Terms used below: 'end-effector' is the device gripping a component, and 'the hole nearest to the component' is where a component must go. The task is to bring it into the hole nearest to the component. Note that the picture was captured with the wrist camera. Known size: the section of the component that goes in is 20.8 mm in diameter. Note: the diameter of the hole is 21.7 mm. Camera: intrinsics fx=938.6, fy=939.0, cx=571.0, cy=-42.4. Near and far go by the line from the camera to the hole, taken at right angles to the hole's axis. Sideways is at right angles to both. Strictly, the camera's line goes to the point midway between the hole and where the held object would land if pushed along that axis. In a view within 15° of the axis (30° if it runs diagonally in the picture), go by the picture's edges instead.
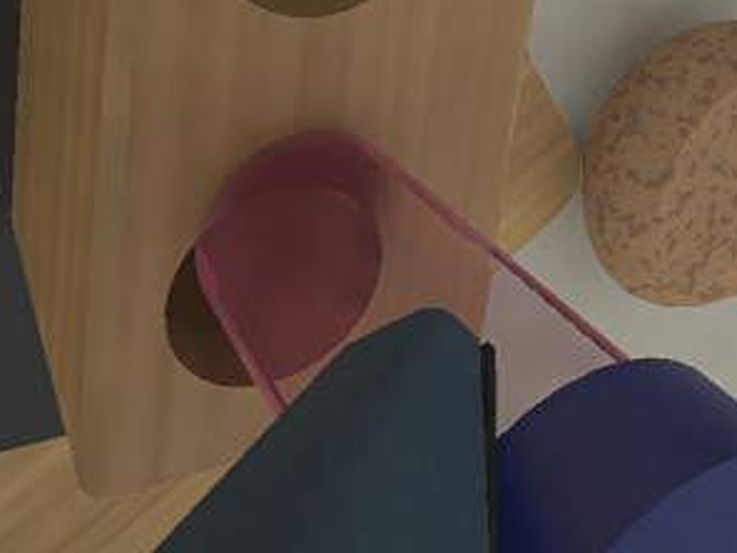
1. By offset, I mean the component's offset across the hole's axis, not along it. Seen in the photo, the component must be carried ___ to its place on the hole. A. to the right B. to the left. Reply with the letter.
B

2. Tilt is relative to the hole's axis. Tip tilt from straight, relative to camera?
3° away from the camera.

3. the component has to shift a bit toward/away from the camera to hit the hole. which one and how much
away, 5 mm
